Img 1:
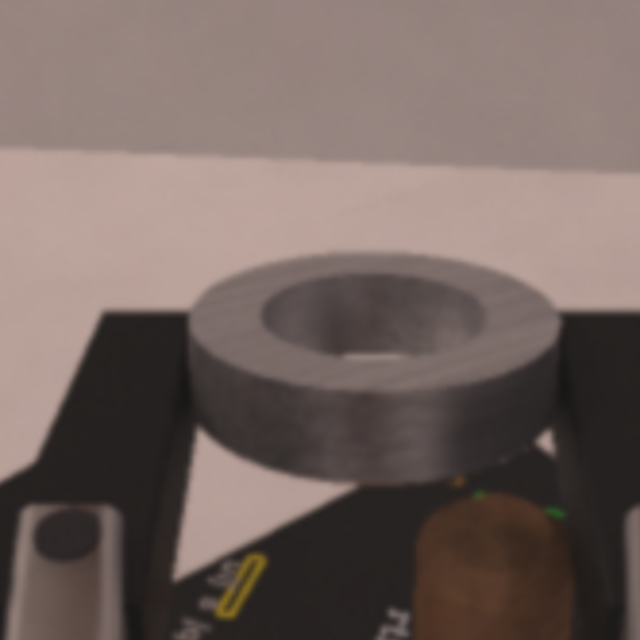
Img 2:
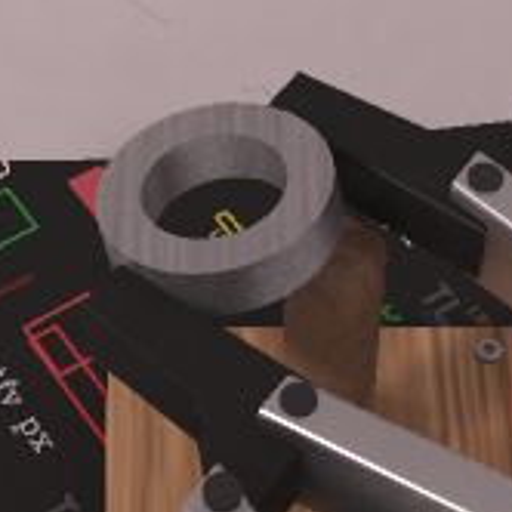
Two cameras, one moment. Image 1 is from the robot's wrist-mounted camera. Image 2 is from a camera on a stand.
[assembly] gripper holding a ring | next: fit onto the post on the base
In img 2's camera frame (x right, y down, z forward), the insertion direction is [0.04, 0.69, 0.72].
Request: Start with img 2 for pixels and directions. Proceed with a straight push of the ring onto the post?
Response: No. Swing the ring's upper end 11° right and 8° toward the camera, pivoting on its lower end. Shift the ring 14.4 mm right and 2.3 mm away from the camera. Then guide it straight on.
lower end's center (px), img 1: (373, 398)
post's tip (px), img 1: (497, 532)
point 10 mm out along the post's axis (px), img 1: (503, 435)
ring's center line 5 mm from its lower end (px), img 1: (374, 344)
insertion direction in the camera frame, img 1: [0.00, 0.86, 0.52]
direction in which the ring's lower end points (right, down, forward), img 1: [-0.01, 0.95, 0.30]
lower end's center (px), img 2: (224, 228)
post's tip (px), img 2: (337, 242)
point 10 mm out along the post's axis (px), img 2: (340, 194)
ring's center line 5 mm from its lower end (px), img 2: (217, 200)
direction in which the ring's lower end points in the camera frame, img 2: [0.22, 0.78, 0.59]
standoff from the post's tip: 4.9 mm
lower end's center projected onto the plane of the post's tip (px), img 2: (224, 251)
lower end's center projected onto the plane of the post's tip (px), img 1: (373, 443)

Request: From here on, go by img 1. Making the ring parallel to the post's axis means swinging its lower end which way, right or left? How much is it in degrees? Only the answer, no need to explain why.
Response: 0°
